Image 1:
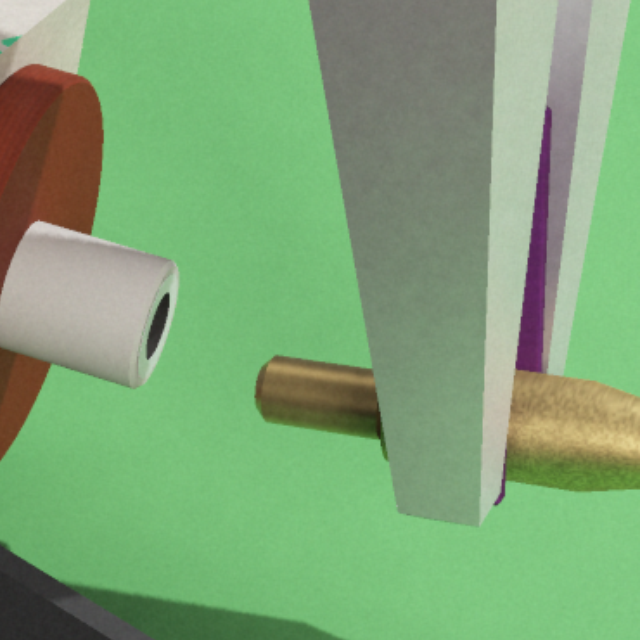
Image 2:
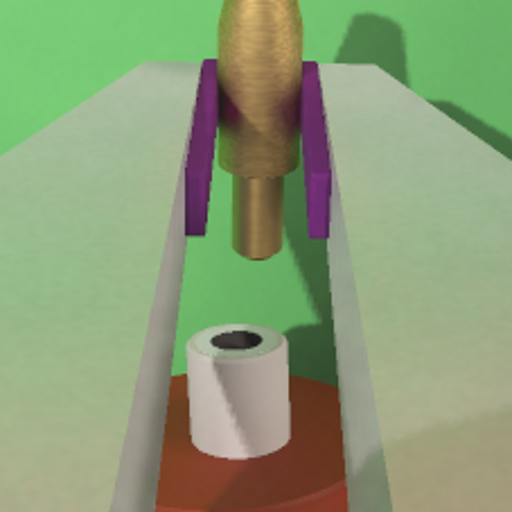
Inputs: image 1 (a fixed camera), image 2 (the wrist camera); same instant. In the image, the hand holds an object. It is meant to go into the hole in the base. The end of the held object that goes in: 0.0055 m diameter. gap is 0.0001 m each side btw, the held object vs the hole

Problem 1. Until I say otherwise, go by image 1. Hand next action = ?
Tilt the object's rear end 8° toward the bottom of the picture and 8° away from the viewer, pivoting on its tip. Move the object 2.3 mm toward the top of the picture and 1.7 mm away from the viewer. Then guide it straight in.
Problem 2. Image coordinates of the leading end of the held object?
(262, 387)
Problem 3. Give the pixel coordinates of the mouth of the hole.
(157, 325)
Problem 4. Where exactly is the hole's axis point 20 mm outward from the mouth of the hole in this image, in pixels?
(394, 397)
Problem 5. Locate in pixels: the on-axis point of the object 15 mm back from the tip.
(446, 415)
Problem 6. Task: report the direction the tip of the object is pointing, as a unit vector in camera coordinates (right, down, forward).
[-0.89, -0.12, 0.44]
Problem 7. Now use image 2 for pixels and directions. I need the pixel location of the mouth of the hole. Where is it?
(236, 340)
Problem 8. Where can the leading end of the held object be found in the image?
(256, 252)
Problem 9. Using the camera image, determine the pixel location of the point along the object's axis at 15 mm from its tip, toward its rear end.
(259, 126)
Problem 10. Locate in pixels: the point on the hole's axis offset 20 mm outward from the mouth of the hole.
(229, 166)
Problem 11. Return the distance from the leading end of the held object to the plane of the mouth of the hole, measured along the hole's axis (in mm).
10.0
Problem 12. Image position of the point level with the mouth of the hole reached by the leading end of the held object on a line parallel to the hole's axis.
(259, 335)
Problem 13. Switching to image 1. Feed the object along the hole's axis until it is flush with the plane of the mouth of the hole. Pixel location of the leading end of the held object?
(145, 351)
